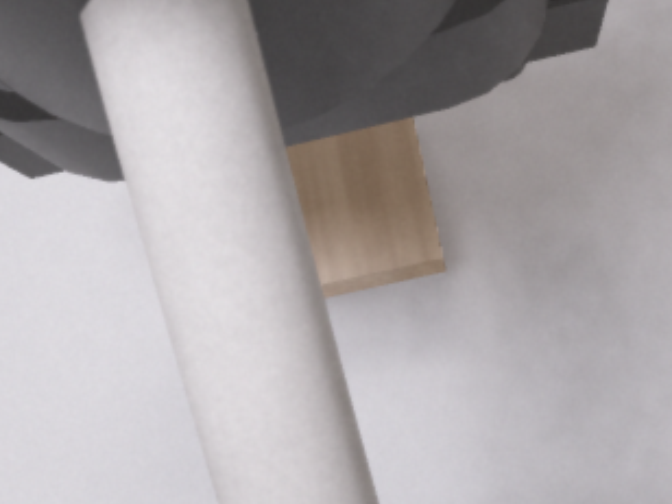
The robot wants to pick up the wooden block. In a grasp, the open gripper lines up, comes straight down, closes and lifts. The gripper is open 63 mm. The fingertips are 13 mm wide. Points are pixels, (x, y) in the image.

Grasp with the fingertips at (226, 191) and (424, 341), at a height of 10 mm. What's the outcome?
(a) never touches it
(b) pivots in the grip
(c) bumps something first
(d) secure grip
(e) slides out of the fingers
e
